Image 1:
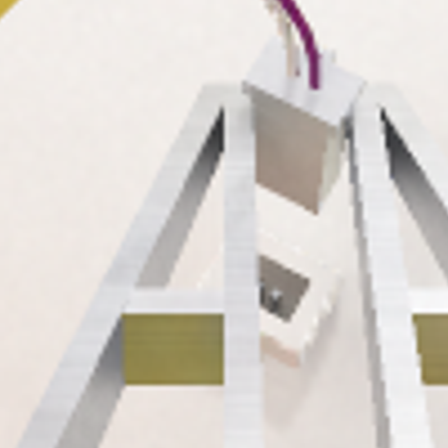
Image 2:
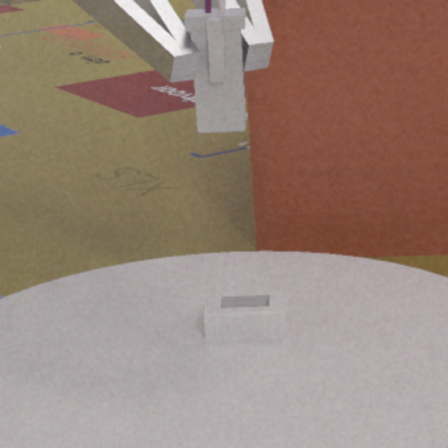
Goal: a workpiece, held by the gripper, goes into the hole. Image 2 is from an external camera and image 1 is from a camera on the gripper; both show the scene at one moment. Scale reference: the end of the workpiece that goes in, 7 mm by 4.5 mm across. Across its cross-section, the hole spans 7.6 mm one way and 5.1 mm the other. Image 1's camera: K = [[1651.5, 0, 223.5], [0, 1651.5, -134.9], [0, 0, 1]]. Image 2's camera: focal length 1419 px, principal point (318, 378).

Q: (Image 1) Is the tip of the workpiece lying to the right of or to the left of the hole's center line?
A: Right
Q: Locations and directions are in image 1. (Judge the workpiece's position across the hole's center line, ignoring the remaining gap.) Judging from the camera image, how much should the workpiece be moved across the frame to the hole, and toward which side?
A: 1.7 mm toward the left
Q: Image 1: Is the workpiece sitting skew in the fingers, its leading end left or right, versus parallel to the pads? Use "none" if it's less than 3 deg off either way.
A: none
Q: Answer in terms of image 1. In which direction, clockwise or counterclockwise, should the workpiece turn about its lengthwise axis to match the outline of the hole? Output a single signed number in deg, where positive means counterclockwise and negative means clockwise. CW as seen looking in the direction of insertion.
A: 0
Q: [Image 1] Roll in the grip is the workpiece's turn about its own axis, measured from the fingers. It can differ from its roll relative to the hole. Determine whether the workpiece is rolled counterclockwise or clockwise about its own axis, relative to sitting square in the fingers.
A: Clockwise
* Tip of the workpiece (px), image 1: (293, 178)
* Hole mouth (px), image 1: (267, 284)
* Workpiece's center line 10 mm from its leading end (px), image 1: (299, 123)
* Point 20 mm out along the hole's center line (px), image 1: (272, 206)
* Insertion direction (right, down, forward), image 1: [0.00, 0.57, 0.82]
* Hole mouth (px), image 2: (245, 301)
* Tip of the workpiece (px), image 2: (222, 128)
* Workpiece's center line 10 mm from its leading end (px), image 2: (218, 61)
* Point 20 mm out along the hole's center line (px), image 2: (237, 177)
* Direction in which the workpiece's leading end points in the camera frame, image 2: [0.03, 0.89, 0.45]
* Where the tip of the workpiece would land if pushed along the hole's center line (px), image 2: (234, 302)
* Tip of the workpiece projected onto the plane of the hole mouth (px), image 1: (284, 290)
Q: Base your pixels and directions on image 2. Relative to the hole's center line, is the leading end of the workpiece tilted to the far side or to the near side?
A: Far side
